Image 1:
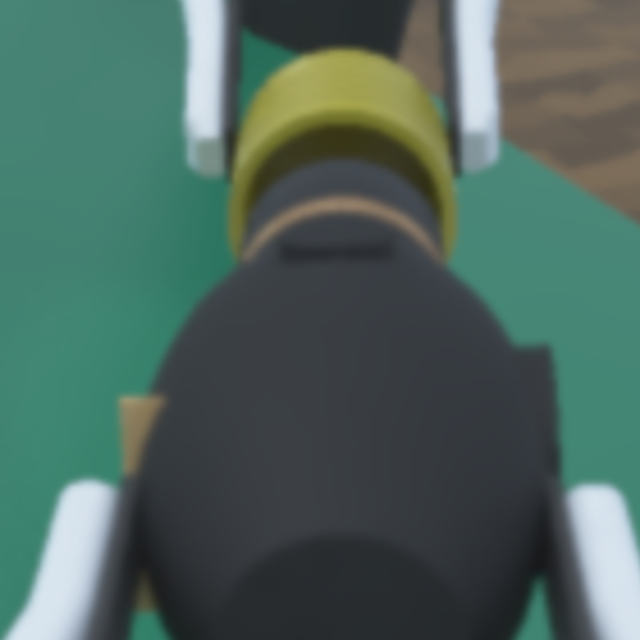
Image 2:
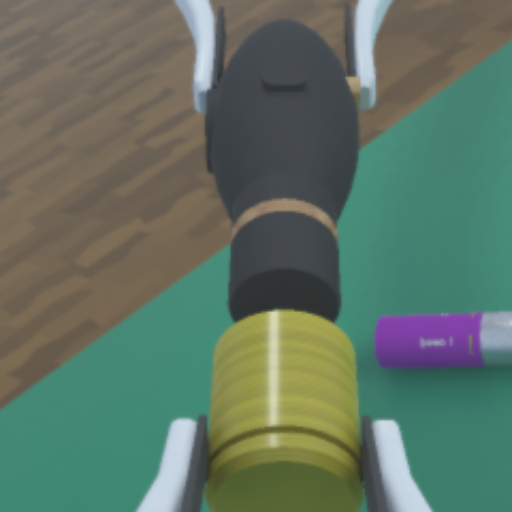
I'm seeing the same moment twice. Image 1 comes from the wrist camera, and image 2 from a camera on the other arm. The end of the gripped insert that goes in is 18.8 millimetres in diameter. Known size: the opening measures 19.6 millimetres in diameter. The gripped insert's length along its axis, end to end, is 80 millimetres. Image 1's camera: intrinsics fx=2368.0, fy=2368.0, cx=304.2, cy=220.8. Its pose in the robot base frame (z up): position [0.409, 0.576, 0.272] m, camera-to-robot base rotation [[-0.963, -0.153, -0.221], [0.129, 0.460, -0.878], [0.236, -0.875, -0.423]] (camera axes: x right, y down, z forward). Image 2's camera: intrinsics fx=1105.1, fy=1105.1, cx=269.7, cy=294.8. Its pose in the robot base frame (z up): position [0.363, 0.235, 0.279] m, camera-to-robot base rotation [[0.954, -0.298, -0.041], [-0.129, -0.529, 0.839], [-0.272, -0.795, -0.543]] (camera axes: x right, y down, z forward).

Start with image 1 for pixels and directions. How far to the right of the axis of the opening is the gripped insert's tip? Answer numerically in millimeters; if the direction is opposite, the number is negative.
0.0
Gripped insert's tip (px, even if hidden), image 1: (342, 255)
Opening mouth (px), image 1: (342, 220)
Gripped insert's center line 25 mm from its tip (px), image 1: (342, 346)
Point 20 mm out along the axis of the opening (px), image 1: (342, 285)
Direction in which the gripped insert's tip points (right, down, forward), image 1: [0.02, -0.28, 0.96]
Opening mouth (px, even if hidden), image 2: (284, 361)
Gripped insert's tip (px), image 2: (284, 308)
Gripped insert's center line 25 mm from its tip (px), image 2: (284, 212)
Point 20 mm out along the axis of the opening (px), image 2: (284, 274)
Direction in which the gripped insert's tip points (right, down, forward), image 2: [-0.01, 0.69, -0.72]
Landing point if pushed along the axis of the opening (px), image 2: (284, 360)
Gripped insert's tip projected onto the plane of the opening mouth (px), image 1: (342, 219)
